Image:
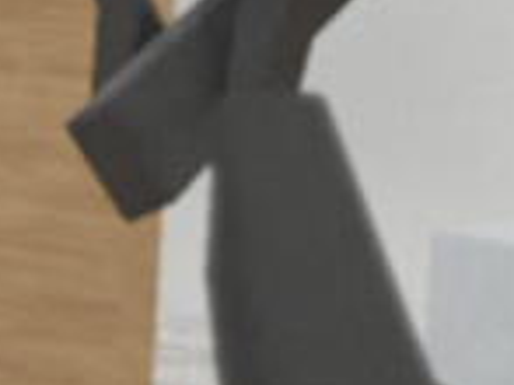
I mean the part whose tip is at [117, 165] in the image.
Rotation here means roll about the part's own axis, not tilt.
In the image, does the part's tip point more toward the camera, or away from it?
Toward
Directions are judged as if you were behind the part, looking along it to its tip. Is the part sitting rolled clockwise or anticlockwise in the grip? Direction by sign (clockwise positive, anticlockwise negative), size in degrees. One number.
26
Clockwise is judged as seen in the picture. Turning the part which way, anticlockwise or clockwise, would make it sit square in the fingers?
Clockwise
